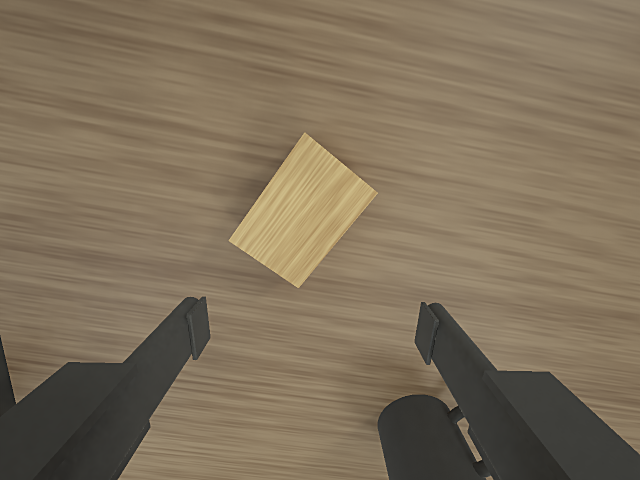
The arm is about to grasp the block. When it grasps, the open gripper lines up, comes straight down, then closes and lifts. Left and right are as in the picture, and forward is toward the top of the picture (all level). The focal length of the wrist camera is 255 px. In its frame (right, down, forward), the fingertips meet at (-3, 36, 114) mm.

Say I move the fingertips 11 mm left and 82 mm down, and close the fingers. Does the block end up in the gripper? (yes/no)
no

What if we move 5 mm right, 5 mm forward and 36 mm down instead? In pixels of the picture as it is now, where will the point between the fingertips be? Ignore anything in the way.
(323, 275)

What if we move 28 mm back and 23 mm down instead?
(314, 338)

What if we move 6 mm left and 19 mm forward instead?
(298, 280)

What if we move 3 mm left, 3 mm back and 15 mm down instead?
(307, 306)

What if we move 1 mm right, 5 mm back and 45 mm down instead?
(315, 282)

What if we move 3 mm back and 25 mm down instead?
(314, 296)

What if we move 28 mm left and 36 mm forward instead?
(244, 242)
